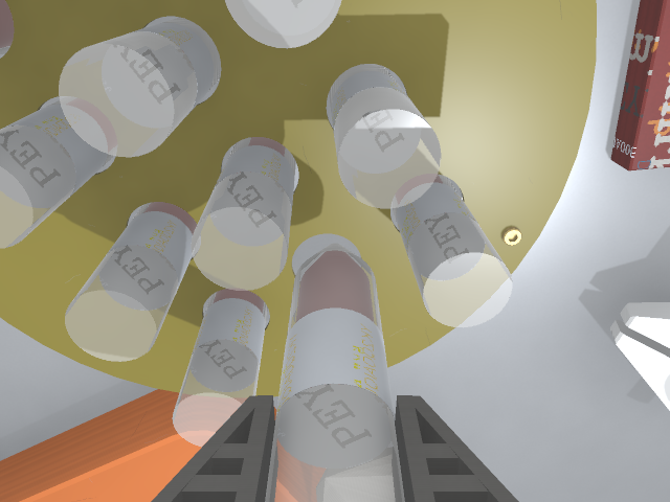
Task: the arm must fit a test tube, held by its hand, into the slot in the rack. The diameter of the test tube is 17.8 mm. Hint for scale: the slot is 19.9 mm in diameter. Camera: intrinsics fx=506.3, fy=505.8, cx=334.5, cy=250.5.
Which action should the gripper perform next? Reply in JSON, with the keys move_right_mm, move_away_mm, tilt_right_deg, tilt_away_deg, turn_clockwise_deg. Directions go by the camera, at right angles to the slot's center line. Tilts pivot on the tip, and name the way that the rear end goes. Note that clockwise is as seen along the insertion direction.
{"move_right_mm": -2.3, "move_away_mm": 12.7, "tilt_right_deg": 2, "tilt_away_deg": 0, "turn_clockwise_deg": 0}
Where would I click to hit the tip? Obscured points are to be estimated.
[335, 251]
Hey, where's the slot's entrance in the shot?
[326, 265]
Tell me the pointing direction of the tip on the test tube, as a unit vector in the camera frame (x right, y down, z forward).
[0.00, -0.48, 0.88]
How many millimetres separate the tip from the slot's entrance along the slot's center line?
15 mm
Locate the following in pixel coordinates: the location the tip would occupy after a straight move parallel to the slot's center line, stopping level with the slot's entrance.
[332, 224]
